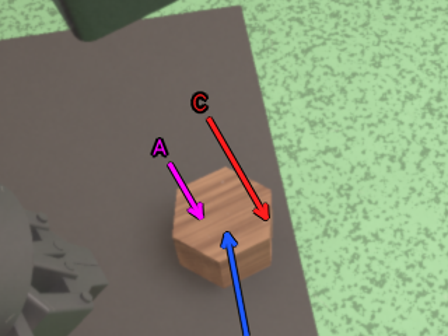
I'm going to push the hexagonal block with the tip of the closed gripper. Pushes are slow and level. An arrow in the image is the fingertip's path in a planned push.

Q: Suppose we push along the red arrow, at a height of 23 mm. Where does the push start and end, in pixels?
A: From [209, 119] to [266, 217]

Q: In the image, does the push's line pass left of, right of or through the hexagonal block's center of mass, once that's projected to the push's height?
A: Right of it

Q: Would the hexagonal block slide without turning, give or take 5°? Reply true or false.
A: false
